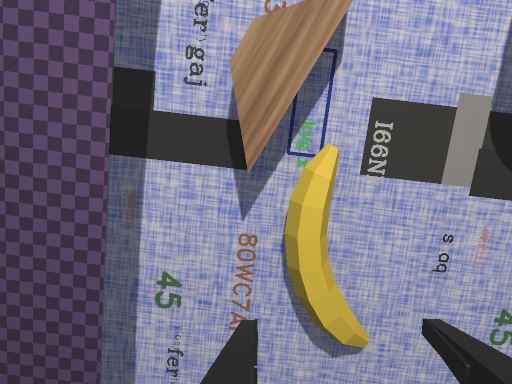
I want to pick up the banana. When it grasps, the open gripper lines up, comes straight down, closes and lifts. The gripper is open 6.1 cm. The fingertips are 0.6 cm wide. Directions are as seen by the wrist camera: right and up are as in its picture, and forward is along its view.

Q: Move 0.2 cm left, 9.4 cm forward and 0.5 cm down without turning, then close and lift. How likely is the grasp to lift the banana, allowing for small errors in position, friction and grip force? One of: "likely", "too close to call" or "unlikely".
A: too close to call

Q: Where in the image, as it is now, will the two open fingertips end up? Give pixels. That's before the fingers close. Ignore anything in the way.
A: (253, 274) and (344, 273)

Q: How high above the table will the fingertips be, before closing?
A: 1.7 cm

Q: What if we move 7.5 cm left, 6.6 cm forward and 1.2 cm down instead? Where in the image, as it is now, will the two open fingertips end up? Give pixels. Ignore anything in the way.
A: (127, 299) and (232, 299)

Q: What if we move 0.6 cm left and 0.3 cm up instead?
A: (240, 317) and (404, 317)

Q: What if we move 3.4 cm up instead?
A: (257, 236) and (421, 235)

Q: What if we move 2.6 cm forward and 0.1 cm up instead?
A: (257, 299) and (391, 298)
